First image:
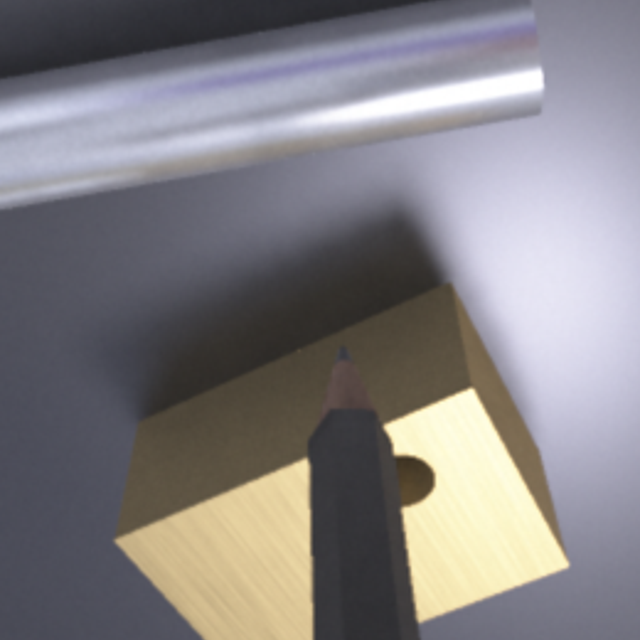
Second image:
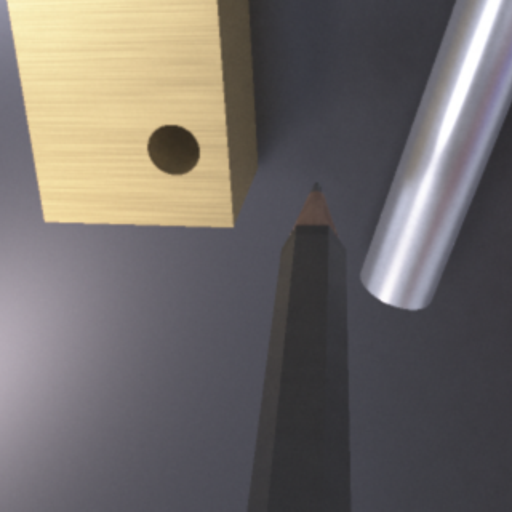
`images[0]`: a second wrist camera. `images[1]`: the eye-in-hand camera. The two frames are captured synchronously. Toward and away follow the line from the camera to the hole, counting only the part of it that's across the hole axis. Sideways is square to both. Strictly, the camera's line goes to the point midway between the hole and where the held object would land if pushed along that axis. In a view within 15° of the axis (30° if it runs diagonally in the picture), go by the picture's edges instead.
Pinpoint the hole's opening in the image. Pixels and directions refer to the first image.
[401, 481]

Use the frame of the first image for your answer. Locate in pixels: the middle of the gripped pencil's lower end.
[342, 349]

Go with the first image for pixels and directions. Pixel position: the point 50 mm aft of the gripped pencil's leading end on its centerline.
[364, 603]

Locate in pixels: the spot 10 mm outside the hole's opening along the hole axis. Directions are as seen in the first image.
[405, 526]

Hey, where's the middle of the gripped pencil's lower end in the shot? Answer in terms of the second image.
[317, 184]

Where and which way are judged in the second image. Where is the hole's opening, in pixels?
[173, 150]

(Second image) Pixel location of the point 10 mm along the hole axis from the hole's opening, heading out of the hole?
[158, 170]

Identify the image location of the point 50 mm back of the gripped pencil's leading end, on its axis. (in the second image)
[306, 376]

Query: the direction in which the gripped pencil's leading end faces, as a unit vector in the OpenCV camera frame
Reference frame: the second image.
[0.12, -0.39, 0.91]

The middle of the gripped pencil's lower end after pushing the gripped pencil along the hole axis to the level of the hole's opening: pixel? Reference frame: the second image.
[319, 174]

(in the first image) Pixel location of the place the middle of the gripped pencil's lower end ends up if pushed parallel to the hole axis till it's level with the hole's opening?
[342, 330]

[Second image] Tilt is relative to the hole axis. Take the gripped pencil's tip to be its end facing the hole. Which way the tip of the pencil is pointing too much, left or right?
It points too much to the left.

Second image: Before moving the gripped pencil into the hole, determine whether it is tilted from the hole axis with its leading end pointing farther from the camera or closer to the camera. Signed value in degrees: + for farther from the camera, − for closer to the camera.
-1

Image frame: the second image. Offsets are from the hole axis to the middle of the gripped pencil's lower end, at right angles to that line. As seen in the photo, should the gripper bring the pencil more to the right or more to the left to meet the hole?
It should bring it more to the left.

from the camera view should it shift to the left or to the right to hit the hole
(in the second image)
to the left

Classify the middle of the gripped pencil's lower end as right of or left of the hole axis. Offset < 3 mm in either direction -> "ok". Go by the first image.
left

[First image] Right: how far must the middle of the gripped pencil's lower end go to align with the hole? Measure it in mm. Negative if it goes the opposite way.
6.9
